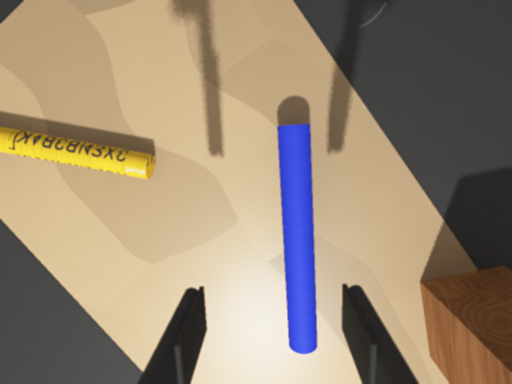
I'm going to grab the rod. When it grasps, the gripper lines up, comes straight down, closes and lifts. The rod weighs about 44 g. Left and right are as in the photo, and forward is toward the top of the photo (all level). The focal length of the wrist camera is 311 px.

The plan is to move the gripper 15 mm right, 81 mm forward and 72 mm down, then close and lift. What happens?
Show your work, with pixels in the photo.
Open fingertips: [249, 123] and [346, 119]
Their height above the table: 10 mm
Way in: clear.
The fingers overlap it by 10 mm from their tips.
Width at the pads: 19 mm
Once gripped, the pads press on it about 5° from head-on.
Weight: about 44 g
Center of mass: [298, 242], 73 mm horizontally from the middle of where it's gripped
The pads can hold that.
Answer: It's held firmly, and lifts cleanly.

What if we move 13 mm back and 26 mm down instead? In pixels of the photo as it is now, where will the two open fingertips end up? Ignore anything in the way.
[216, 303] and [328, 301]

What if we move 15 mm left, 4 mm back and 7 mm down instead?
[177, 307] and [304, 305]

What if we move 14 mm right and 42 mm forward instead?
[236, 215] and [382, 211]

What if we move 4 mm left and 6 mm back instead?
[198, 319] and [332, 318]

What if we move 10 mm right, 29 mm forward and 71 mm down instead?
[241, 205] and [333, 203]
